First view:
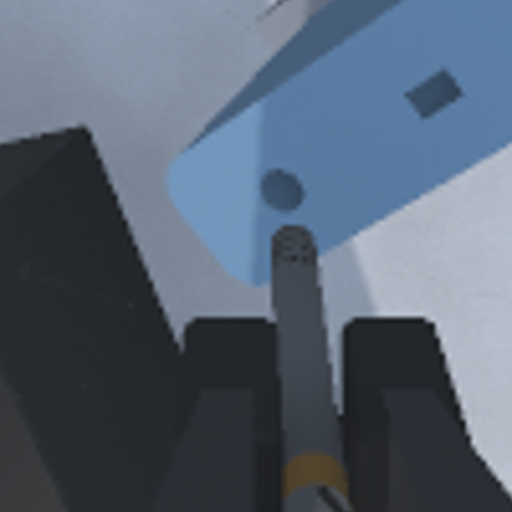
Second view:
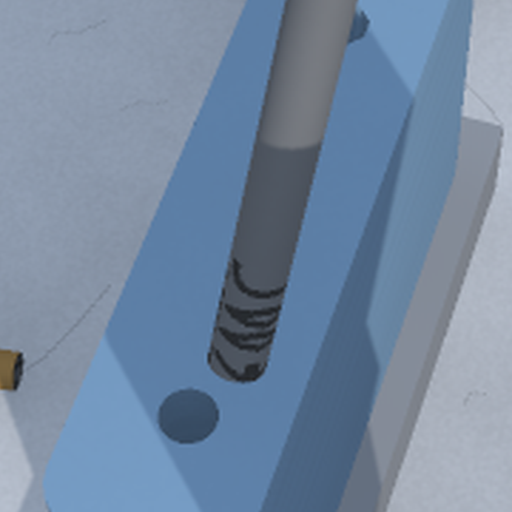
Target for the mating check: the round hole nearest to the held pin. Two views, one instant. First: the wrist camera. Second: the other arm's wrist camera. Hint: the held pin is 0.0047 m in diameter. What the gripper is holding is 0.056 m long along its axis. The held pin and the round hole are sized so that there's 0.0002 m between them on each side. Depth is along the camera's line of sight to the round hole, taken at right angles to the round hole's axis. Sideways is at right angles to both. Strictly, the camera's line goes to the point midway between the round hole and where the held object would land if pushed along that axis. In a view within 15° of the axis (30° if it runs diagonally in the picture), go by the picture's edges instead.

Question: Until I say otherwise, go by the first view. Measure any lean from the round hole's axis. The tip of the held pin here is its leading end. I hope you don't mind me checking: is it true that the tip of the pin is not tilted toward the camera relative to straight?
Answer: Yes
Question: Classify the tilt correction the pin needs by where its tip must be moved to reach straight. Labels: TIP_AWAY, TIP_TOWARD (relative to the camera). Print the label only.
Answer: TIP_TOWARD
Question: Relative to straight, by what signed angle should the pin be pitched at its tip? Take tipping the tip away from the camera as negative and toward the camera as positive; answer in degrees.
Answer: +20°
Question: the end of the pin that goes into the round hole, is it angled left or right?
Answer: left
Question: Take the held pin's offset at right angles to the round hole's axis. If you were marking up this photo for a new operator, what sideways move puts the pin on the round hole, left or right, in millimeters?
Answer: Left, 4.4 mm
